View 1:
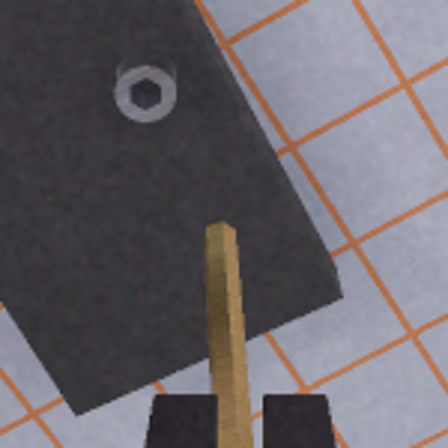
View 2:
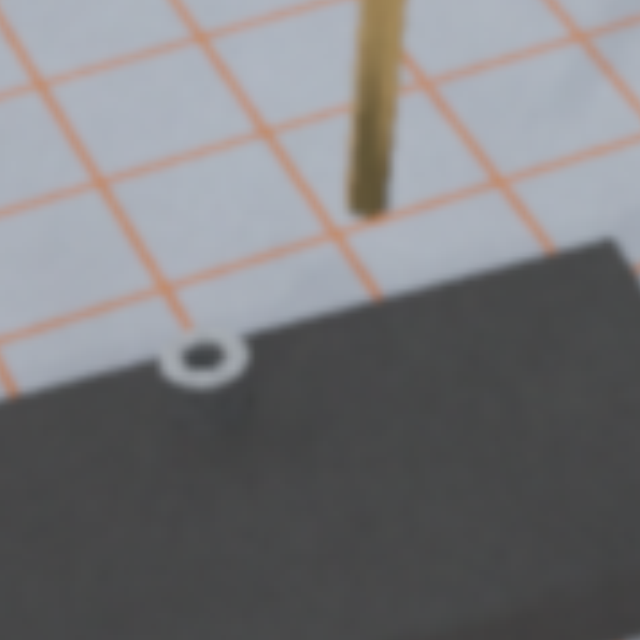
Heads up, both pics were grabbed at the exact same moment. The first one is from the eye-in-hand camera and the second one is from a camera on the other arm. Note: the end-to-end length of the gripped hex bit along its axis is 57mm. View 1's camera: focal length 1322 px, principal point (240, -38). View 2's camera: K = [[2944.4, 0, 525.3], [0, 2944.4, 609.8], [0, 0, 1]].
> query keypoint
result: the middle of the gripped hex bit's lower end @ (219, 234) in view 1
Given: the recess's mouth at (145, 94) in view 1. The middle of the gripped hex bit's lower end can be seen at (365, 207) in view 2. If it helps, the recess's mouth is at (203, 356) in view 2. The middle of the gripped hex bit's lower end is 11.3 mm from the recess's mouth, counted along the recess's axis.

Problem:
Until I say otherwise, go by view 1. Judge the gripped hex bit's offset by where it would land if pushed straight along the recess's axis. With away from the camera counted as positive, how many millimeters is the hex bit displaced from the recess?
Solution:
15 mm

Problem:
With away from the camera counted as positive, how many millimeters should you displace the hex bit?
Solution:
-15 mm

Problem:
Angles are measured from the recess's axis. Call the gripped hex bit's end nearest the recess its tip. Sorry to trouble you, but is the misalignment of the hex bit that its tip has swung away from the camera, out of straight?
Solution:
No

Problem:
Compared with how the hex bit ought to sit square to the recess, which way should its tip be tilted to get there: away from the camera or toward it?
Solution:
Away from the camera
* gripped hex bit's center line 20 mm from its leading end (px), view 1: (226, 338)
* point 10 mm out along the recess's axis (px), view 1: (144, 127)
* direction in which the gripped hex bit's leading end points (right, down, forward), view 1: [-0.06, -0.43, 0.90]
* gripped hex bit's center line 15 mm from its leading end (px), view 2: (376, 80)
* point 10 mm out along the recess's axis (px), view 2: (193, 277)
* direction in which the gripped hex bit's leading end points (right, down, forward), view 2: [-0.10, 0.67, 0.73]
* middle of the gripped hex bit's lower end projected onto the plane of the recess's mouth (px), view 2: (371, 297)
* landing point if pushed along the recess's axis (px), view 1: (216, 191)

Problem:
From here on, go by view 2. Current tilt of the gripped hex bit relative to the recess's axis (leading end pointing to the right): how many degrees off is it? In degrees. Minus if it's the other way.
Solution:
-7
